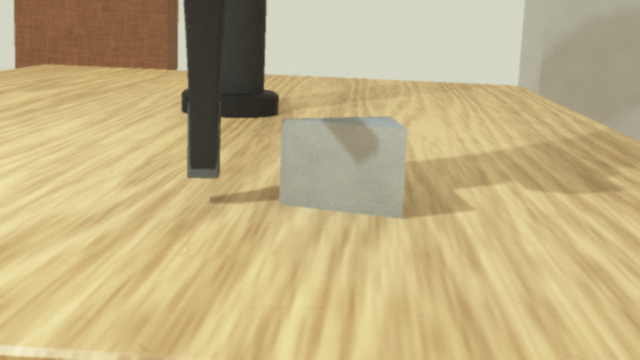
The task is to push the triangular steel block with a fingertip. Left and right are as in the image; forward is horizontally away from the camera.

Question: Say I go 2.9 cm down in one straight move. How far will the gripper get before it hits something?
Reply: About 1.5 cm
